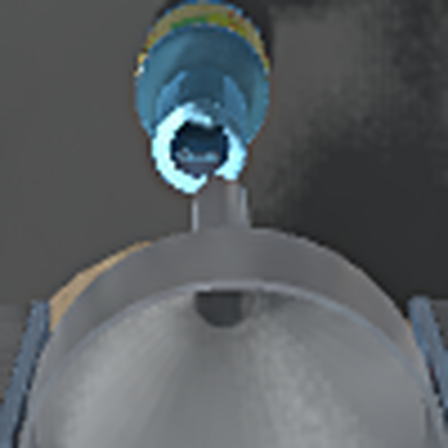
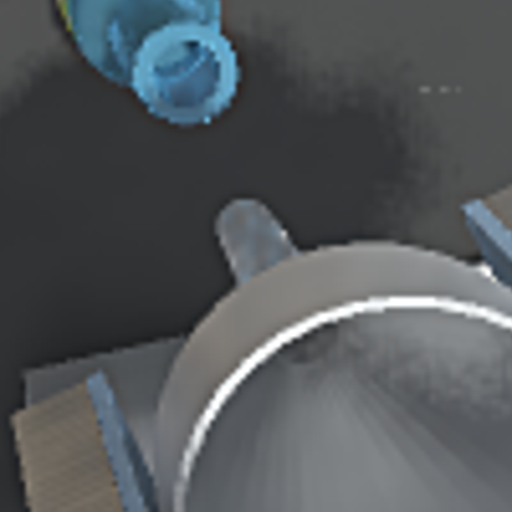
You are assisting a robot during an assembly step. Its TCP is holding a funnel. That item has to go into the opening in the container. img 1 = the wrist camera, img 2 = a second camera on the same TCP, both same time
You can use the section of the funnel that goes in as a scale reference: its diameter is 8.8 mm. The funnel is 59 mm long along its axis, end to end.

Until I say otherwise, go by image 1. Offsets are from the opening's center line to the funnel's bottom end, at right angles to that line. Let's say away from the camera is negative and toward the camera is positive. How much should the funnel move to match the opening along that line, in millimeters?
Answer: -6 mm

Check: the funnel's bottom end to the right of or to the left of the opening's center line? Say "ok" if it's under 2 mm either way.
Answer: right

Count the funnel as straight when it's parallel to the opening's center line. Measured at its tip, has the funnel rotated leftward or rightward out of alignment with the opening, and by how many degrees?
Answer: Leftward, 1.5°

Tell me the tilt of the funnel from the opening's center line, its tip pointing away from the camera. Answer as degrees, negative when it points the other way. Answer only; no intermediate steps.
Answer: -2.6

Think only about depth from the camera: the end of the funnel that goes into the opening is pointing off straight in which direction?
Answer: Toward the camera
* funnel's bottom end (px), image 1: (219, 200)
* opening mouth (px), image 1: (199, 148)
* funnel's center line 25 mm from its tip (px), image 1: (224, 296)
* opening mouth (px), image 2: (186, 74)
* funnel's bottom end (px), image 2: (246, 227)
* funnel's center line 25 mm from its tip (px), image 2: (301, 328)
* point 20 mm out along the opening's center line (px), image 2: (221, 127)
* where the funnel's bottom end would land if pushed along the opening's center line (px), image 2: (179, 116)
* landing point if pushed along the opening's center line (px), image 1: (220, 115)
